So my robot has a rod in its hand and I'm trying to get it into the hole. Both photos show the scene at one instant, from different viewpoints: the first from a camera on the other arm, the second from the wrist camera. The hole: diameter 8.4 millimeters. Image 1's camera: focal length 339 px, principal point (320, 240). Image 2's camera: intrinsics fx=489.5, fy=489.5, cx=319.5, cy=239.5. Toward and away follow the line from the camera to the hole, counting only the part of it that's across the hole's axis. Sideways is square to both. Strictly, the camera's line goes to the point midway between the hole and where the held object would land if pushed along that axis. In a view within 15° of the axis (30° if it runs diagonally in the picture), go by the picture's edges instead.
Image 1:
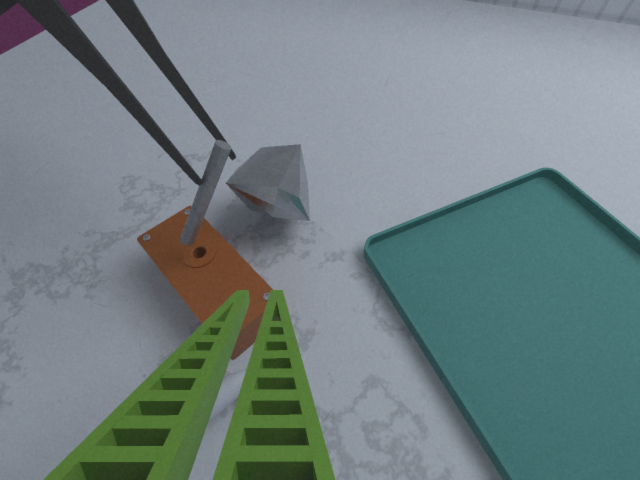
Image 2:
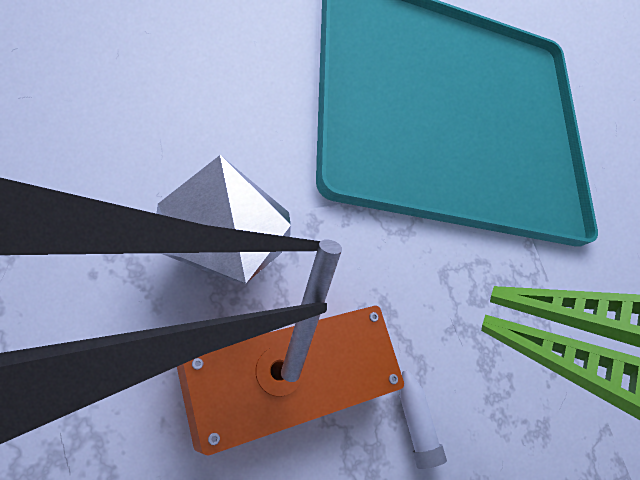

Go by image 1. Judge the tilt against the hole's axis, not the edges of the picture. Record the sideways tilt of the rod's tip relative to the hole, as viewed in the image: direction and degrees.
Left, 34°

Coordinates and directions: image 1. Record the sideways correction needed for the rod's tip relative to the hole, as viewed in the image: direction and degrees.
Right, 34°

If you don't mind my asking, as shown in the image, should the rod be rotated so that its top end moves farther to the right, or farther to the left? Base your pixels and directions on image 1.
Its top end should move 34° farther to the left.

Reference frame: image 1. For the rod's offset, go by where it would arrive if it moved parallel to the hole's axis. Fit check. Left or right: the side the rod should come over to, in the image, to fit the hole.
Right
